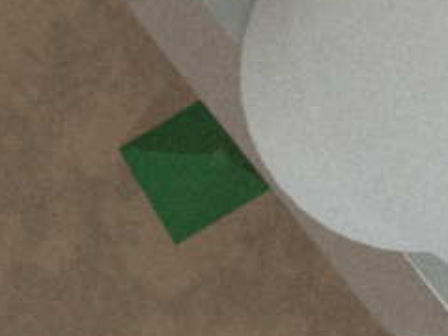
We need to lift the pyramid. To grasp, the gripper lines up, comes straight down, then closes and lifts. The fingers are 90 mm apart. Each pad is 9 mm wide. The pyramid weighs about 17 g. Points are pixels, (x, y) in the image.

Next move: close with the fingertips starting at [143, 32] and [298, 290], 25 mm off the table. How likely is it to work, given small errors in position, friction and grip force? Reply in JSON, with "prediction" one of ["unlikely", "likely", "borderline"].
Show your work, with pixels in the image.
Way in: clear.
The fingers overlap it by 13 mm from their tips.
Width at the pads: 14 mm
Once gripped, the pads press on it about 20° from head-on.
Weight: about 17 g
Center of mass: [201, 165], 3 mm horizontally from the middle of where it's gripped
The pads can hold that.
Answer: {"prediction": "likely"}
